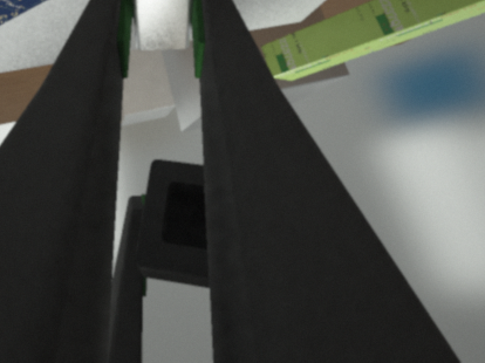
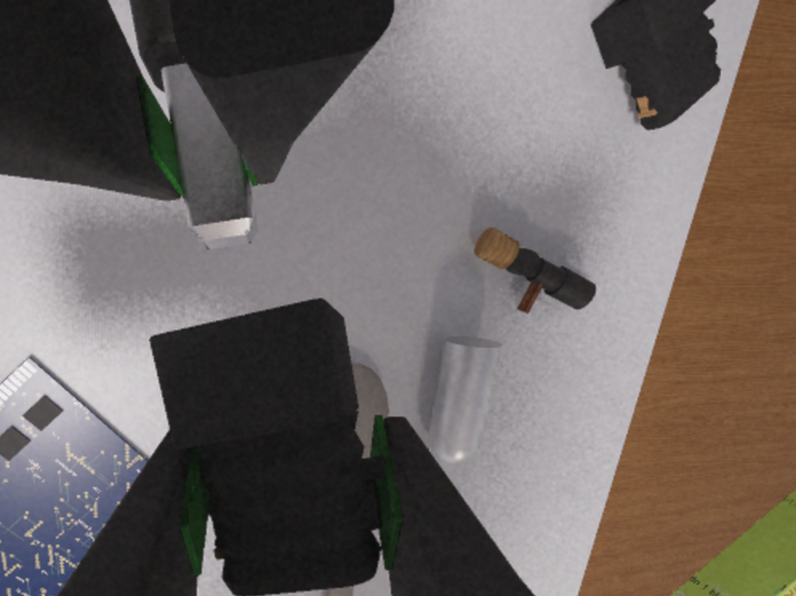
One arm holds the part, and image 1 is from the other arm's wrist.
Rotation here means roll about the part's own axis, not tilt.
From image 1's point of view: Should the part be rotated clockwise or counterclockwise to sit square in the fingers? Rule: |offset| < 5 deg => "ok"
counterclockwise
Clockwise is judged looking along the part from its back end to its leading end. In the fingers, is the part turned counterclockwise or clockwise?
counterclockwise
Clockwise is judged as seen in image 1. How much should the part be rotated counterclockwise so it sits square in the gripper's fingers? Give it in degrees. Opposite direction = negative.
12
